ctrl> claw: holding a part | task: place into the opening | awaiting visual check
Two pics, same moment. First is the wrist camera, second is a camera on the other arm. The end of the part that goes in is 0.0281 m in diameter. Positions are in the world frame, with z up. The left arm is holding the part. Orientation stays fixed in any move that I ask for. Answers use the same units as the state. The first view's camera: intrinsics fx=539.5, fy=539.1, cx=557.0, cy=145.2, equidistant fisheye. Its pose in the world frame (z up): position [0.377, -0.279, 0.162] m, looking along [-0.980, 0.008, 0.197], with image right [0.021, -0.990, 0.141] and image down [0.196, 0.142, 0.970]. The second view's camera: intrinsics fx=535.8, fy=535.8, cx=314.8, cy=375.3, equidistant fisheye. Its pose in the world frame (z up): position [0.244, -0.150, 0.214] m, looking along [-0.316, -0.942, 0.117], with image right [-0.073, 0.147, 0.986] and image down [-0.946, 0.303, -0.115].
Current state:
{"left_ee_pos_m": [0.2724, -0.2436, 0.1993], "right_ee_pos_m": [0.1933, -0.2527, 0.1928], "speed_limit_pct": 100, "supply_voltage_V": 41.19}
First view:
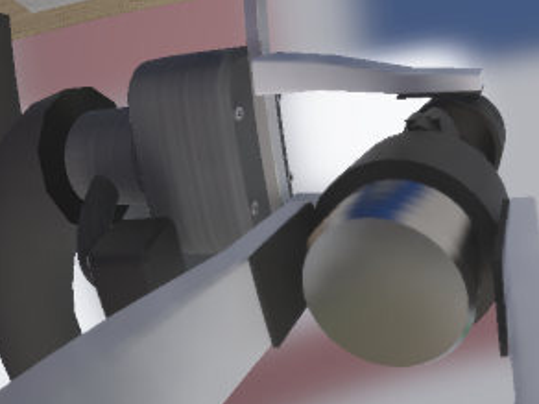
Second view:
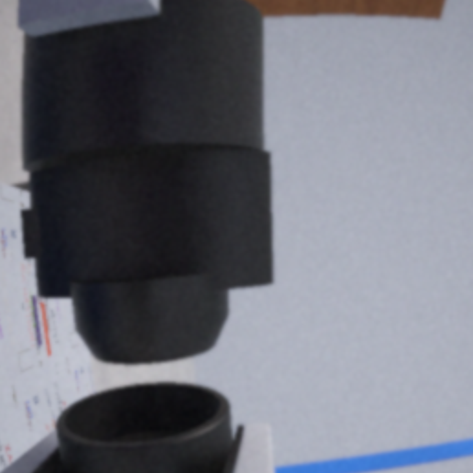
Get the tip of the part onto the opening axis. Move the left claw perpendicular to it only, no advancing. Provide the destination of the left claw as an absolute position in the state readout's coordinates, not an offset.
[0.2726, -0.2431, 0.1958]
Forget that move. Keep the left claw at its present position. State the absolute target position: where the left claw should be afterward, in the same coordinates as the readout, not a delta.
[0.2724, -0.2436, 0.1993]
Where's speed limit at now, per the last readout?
100%
